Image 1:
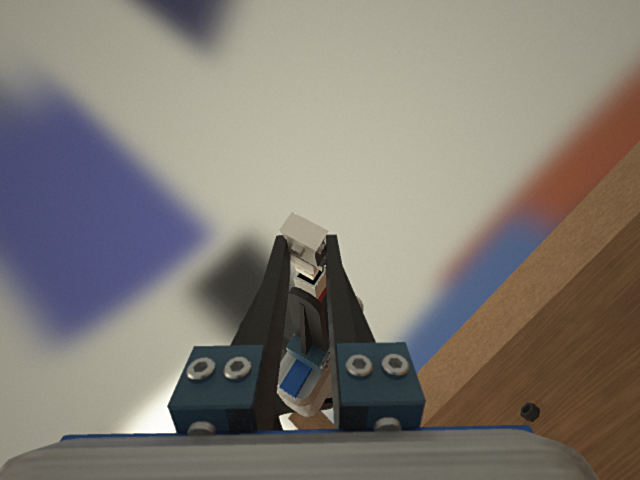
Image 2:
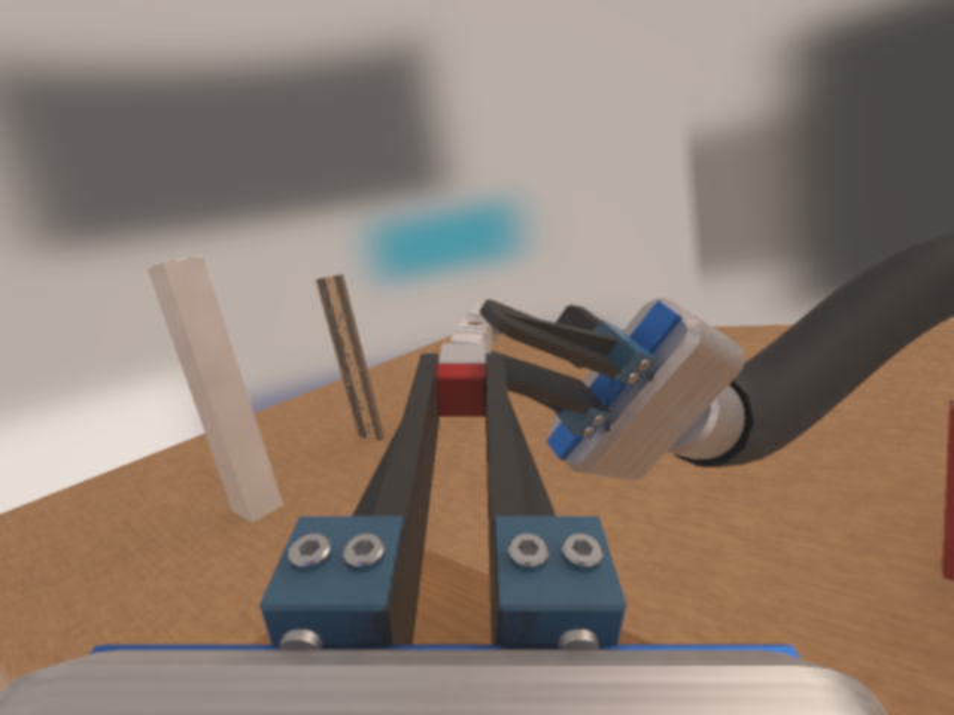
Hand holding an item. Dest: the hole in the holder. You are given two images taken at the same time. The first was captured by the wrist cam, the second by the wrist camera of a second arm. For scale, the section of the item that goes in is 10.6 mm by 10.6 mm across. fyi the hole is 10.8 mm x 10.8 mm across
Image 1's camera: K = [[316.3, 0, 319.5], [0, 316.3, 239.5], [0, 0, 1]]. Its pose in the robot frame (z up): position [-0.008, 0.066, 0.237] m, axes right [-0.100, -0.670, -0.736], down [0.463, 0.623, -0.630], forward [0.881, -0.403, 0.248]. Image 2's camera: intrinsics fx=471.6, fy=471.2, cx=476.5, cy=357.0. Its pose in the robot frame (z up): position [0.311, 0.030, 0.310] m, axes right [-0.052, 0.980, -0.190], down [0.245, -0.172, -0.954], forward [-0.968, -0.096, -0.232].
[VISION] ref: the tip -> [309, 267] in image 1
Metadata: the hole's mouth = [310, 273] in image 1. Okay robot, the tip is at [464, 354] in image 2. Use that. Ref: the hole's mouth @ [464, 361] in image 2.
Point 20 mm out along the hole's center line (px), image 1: [307, 253]
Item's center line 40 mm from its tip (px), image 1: [305, 238]
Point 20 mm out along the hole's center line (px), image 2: [465, 338]
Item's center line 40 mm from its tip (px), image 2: [483, 326]
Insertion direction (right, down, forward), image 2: [-0.01, 0.44, -0.90]
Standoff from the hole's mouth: 6 mm
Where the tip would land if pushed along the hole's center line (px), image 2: [464, 361]
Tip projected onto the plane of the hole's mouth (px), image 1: [310, 273]
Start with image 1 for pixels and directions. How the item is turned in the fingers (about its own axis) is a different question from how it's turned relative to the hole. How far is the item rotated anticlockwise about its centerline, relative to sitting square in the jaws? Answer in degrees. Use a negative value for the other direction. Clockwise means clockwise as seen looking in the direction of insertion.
-31
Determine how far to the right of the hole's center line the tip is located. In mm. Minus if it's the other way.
0
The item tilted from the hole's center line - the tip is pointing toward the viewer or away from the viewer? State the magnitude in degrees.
Away, 13 degrees
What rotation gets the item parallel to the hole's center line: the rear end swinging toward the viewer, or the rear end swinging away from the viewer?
Away
